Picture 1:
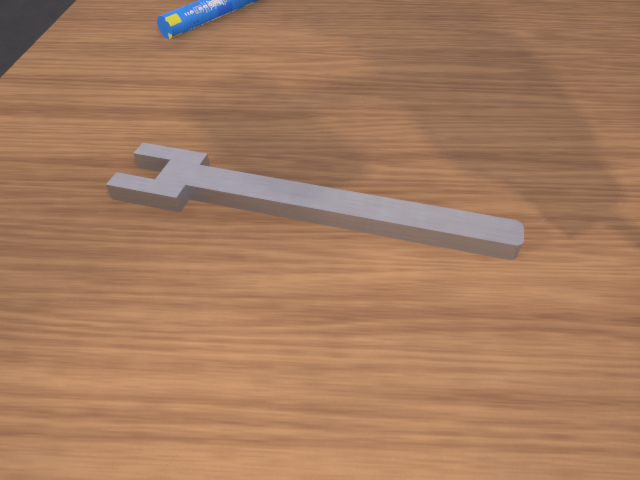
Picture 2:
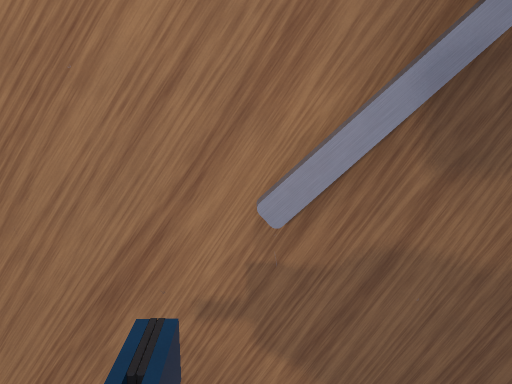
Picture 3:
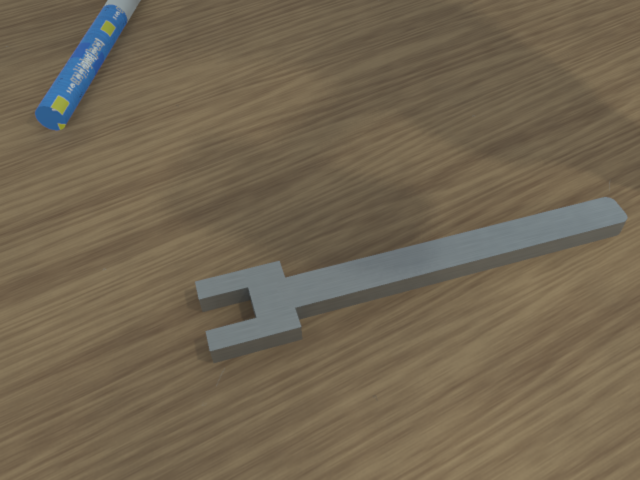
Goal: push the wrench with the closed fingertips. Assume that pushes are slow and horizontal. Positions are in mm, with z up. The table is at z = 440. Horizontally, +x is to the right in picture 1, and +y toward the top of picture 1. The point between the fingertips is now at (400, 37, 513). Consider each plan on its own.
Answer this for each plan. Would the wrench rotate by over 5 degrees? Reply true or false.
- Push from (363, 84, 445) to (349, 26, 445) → true
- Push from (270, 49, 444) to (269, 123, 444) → true
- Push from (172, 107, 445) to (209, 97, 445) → false
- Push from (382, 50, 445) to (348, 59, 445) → false
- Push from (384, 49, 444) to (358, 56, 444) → false
